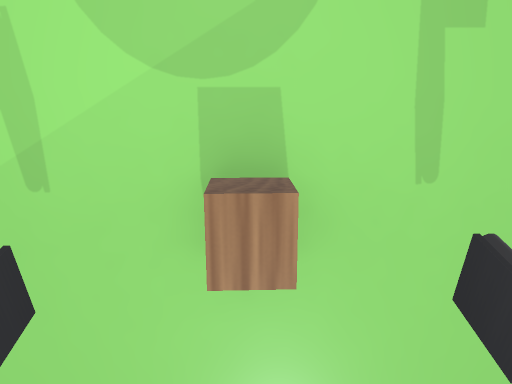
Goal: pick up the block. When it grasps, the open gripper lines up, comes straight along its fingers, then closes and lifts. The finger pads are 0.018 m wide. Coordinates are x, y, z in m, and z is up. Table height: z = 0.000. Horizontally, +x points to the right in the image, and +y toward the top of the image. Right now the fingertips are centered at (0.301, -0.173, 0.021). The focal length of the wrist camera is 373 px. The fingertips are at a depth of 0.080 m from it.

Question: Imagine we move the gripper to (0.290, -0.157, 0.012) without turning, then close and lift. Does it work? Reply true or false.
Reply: true
